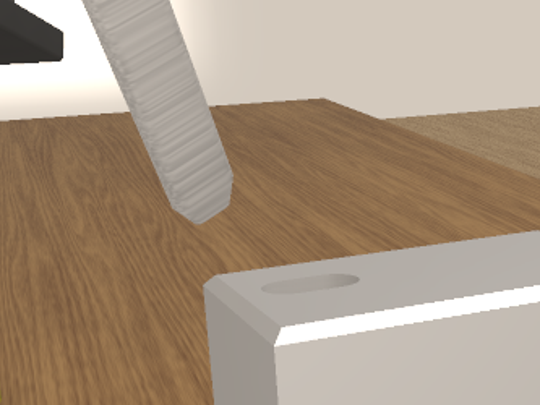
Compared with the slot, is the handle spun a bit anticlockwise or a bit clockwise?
anticlockwise
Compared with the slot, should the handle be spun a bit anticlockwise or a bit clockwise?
clockwise
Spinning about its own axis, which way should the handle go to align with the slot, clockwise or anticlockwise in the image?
It should go clockwise.
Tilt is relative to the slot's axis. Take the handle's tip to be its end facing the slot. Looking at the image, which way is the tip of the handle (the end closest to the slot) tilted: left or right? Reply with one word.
right
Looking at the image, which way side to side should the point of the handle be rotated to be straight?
Left
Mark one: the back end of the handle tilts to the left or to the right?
left
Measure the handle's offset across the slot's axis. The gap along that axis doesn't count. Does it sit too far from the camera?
No.
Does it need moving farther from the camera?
Yes.
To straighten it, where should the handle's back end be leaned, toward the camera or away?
It should be leaned away from the camera.
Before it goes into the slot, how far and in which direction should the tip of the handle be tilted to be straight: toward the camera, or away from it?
28° toward the camera
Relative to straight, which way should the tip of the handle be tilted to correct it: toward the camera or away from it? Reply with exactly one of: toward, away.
toward
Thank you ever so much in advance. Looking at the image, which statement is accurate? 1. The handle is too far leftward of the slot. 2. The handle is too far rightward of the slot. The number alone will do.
1
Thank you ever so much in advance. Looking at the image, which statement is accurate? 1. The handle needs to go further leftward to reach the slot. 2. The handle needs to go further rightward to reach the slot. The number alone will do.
2
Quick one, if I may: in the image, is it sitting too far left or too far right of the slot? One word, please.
left
